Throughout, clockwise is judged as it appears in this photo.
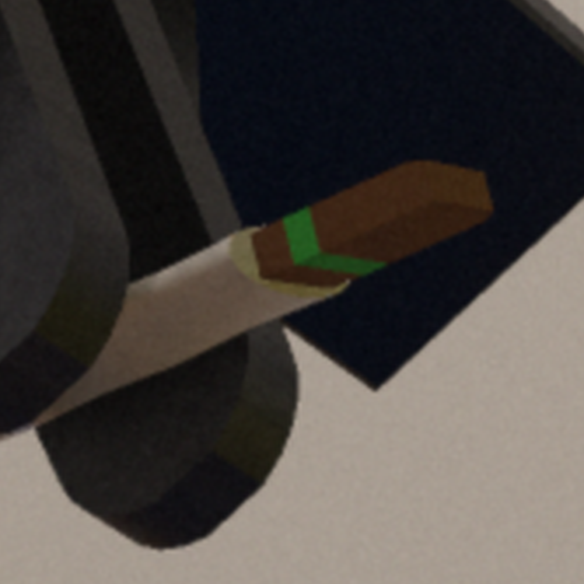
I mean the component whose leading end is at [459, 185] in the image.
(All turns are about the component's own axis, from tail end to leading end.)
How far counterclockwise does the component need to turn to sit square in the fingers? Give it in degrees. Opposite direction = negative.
-24

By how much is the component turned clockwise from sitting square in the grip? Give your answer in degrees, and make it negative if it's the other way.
-24
